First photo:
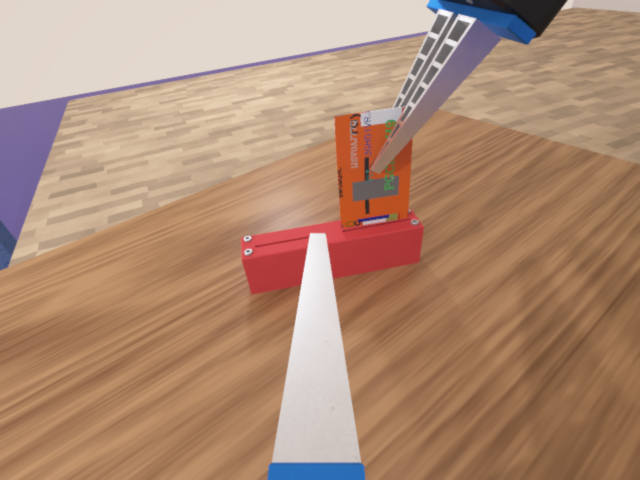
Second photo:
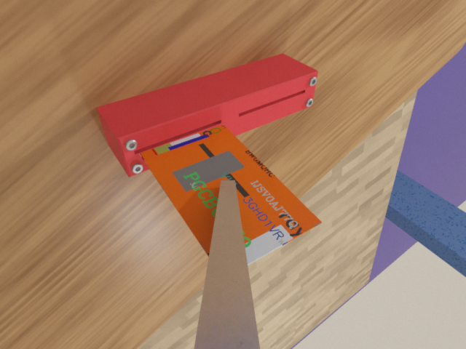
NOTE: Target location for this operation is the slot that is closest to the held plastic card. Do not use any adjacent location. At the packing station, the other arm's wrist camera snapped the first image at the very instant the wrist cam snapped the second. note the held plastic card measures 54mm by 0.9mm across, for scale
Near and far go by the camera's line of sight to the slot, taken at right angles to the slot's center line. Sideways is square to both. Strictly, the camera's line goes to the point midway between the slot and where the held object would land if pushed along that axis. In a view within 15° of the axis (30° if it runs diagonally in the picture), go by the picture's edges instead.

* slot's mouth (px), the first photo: [376, 225]
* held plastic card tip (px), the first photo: [374, 223]
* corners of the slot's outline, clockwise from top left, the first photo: [342, 230], [409, 218], [411, 219], [343, 232]
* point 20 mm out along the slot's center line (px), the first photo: [377, 203]
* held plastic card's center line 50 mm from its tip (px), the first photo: [374, 162]
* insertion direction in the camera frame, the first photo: [0.07, 0.77, 0.63]
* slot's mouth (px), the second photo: [180, 136]
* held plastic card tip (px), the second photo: [183, 138]
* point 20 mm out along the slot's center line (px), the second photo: [197, 154]
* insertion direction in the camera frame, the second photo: [-0.55, -0.56, 0.62]
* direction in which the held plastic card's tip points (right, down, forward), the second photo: [-0.54, -0.62, 0.56]
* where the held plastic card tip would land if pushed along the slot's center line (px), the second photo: [182, 137]
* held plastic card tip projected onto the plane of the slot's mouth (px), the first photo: [374, 224]
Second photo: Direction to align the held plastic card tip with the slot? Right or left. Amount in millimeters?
left, 1 mm
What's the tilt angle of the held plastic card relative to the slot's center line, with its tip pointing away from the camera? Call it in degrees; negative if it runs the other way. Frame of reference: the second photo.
-4
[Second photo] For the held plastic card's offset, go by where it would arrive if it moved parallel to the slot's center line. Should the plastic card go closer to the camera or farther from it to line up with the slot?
Closer
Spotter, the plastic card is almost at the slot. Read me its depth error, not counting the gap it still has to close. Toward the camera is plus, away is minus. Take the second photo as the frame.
-2 mm
